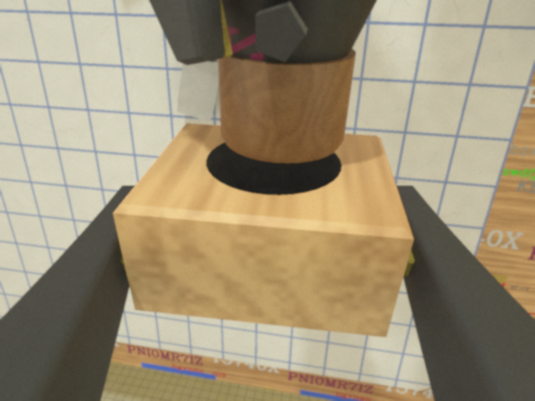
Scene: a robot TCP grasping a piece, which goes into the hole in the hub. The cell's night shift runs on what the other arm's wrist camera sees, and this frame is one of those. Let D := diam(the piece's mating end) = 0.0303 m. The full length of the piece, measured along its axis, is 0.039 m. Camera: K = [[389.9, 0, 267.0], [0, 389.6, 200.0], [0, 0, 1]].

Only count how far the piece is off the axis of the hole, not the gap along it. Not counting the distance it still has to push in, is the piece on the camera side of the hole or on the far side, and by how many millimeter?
On the far side, 2.8 mm.
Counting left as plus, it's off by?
-1.8 mm
